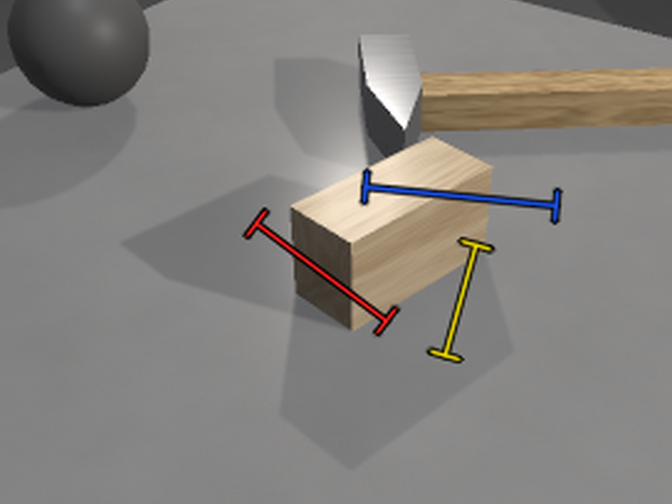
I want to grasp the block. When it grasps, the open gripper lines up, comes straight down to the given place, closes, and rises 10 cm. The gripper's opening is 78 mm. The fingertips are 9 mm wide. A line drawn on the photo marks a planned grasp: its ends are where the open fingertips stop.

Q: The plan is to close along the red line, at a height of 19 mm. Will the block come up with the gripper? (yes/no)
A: yes
